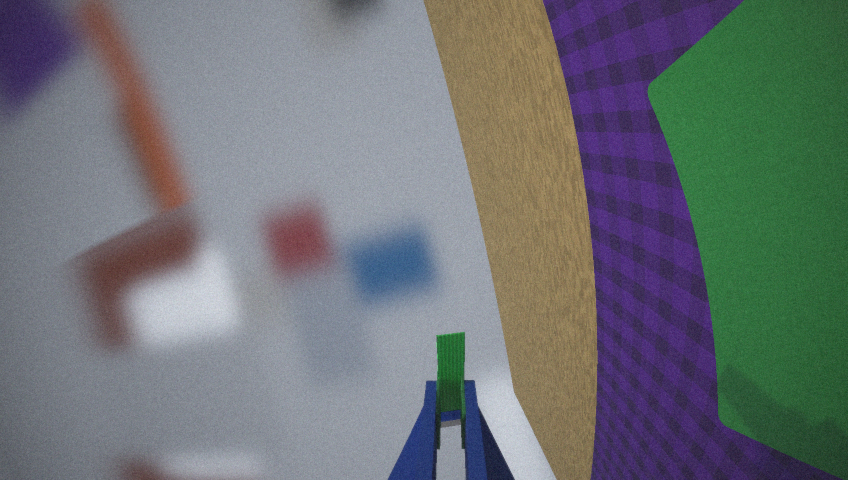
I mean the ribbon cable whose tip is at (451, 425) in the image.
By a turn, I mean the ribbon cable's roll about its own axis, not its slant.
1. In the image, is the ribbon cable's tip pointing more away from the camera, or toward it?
away
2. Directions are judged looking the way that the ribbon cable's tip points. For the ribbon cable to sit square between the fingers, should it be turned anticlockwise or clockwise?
clockwise
